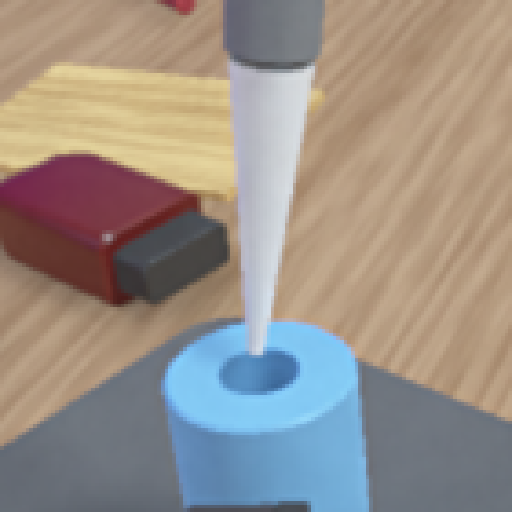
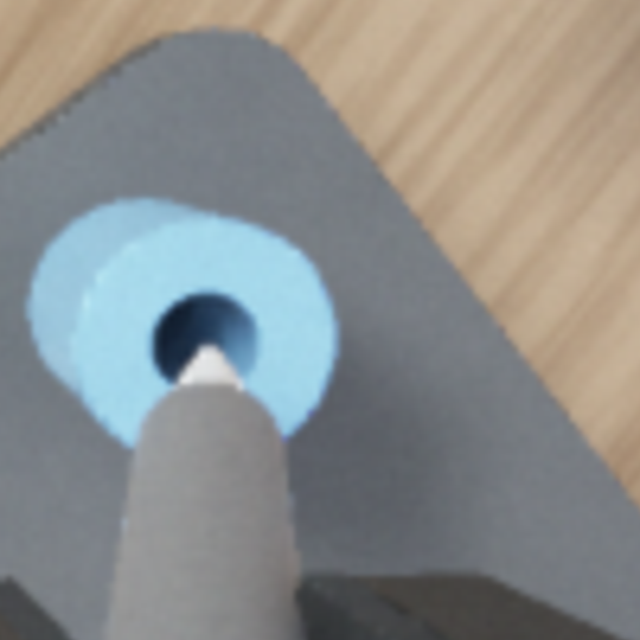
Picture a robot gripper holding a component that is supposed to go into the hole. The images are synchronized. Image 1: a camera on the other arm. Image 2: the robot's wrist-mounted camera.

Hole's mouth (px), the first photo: (259, 371)
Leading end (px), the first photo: (255, 351)
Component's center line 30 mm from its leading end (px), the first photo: (272, 49)
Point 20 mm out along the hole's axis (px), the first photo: (234, 189)
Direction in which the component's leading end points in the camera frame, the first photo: [-0.10, 0.87, 0.48]
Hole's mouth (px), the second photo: (204, 344)
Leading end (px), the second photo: (209, 357)
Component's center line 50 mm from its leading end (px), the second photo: (206, 530)
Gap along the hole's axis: 1.9 mm
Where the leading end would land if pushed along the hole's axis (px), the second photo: (205, 354)
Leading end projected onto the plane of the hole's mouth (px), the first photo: (257, 367)

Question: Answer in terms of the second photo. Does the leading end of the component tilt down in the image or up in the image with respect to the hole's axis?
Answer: Up

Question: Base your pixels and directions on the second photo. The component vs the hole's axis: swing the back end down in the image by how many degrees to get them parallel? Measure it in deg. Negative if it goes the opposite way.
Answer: -5

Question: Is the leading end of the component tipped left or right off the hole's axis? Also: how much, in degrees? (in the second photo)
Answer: Right, 10°

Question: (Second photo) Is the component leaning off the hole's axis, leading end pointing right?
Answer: Yes

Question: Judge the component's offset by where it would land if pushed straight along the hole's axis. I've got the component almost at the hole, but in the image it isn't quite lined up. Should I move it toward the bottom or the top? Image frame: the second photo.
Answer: top

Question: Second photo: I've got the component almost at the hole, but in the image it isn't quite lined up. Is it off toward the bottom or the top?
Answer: bottom

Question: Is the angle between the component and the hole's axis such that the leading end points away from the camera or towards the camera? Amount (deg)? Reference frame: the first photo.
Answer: Towards, 5°

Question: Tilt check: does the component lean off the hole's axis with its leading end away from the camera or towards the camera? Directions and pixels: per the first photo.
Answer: Towards
